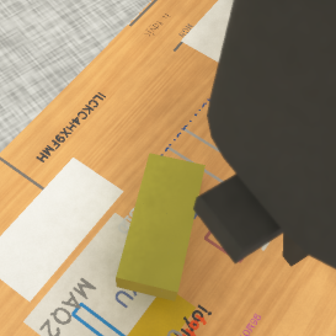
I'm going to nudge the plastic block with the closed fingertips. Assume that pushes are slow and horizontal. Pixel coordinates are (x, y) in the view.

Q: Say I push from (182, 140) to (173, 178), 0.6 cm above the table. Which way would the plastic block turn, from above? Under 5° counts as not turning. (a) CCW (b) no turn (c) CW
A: b
